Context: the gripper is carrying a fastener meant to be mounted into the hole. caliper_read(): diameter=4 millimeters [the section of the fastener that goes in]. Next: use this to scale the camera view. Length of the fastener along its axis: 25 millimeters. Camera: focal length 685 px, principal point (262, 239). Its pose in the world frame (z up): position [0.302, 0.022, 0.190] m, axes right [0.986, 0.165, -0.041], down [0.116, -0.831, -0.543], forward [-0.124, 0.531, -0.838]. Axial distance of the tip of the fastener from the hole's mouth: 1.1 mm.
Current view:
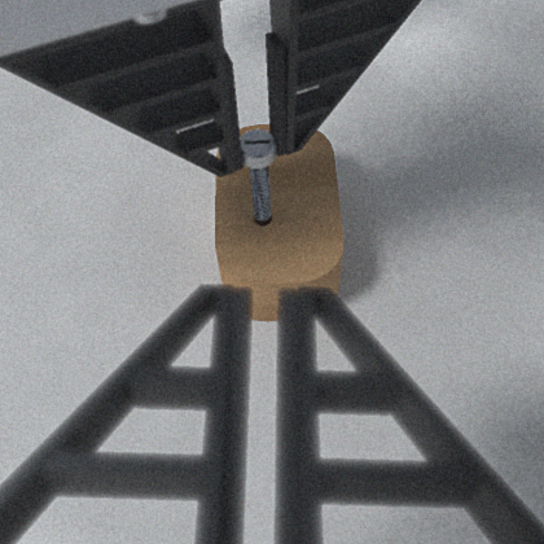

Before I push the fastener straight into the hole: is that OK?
Yes. It's lined up and straight, so push it straight in.
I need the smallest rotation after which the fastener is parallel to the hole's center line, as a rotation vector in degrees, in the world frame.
[0, 0, 0]
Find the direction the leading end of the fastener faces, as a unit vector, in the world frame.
[0.00, 0.00, -1.00]
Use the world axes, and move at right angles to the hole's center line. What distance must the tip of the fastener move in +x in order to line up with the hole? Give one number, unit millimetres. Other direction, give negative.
0.0
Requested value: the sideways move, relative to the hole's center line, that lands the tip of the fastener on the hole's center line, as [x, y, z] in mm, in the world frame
[0.0, 0.0, 0.0]
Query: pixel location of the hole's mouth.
(262, 217)
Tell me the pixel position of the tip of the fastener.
(262, 214)
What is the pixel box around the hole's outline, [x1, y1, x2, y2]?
[253, 209, 272, 224]
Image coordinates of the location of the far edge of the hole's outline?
(262, 209)
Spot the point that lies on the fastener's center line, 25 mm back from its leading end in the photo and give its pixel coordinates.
(257, 142)
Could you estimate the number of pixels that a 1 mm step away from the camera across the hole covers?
3.6
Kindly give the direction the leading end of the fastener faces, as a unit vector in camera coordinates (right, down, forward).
[0.04, 0.54, 0.84]
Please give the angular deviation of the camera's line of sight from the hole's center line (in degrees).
35 degrees
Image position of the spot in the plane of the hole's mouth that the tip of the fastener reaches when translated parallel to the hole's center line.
(262, 217)
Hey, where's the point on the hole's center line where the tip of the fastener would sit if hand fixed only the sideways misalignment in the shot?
(262, 214)
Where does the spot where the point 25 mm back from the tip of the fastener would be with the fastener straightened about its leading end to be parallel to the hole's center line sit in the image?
(257, 142)
